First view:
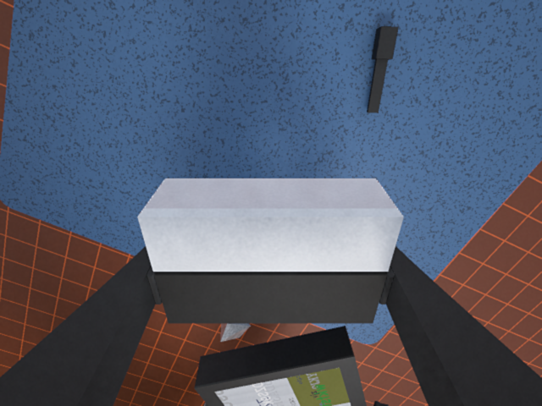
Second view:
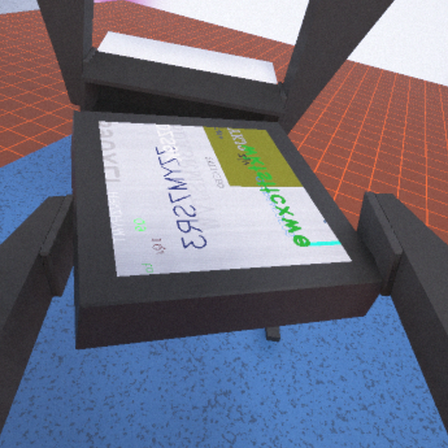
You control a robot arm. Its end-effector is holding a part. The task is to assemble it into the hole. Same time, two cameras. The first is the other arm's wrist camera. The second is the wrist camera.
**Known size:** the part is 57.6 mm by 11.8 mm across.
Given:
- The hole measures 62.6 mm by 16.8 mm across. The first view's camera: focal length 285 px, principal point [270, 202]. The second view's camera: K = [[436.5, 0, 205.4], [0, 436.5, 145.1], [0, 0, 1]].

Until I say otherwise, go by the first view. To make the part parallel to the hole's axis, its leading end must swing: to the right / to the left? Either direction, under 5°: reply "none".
right
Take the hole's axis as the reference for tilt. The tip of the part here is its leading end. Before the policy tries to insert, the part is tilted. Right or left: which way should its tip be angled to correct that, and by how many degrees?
Right, 16.3 degrees
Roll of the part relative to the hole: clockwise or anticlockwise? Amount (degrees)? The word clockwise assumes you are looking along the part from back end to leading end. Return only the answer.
2.0° clockwise
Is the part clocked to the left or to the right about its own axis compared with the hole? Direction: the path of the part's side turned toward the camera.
right
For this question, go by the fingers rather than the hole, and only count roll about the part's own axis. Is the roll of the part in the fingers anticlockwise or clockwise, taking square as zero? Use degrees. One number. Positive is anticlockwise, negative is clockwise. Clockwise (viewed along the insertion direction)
-14.6
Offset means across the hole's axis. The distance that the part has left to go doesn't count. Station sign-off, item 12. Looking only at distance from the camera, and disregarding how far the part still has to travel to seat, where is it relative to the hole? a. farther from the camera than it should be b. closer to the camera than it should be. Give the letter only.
b
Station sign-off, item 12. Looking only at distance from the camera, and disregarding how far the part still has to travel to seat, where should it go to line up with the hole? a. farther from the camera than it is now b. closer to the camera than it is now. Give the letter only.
a
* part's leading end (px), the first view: [270, 355]
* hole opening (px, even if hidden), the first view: [270, 298]
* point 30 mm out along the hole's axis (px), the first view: [270, 349]
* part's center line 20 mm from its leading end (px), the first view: [285, 384]
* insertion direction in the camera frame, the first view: [0.00, -0.86, -0.51]
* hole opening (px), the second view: [180, 121]
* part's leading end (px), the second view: [179, 134]
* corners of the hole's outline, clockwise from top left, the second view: [85, 81], [279, 116], [265, 157], [83, 126]
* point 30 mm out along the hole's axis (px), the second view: [171, 178]
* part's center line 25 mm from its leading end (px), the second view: [201, 193]
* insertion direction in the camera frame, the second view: [0.02, -0.56, 0.83]
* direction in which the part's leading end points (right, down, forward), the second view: [-0.25, -0.57, 0.78]
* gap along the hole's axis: 20.4 mm
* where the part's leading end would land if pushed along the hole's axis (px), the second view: [184, 99]
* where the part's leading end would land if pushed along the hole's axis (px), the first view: [270, 319]
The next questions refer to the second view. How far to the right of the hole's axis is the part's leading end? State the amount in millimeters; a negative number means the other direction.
0.4
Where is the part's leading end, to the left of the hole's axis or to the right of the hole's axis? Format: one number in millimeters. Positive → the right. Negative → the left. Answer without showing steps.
0.4
